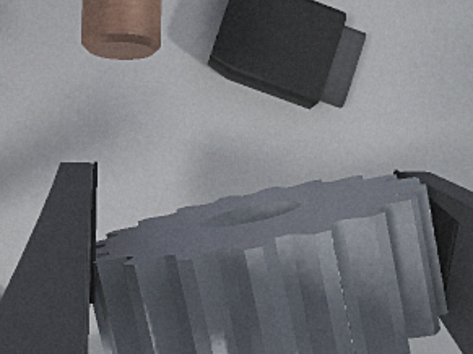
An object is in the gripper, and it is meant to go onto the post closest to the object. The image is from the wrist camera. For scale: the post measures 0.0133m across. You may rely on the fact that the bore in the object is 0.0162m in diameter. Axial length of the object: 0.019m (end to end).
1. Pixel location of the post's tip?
(121, 51)

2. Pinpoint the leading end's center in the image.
(250, 213)

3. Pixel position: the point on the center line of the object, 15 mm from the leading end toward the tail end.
(268, 304)

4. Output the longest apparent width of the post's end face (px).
66 px

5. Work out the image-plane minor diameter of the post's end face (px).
18 px

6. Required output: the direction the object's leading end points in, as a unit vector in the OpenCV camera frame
[-0.21, -0.97, -0.13]

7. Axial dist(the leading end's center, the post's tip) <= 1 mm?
No

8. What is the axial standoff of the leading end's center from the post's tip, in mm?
27.5 mm

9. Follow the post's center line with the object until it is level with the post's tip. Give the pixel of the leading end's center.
(250, 43)

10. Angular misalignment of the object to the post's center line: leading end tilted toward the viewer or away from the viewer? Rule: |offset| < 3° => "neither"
Toward

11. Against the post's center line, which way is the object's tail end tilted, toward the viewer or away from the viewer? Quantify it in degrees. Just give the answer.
Away, 12°

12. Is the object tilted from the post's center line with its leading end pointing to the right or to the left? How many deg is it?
Left, 13°

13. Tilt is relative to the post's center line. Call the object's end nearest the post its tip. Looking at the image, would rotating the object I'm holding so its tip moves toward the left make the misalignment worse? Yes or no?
Yes

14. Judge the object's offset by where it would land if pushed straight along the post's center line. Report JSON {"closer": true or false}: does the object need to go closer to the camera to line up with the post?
{"closer": false}
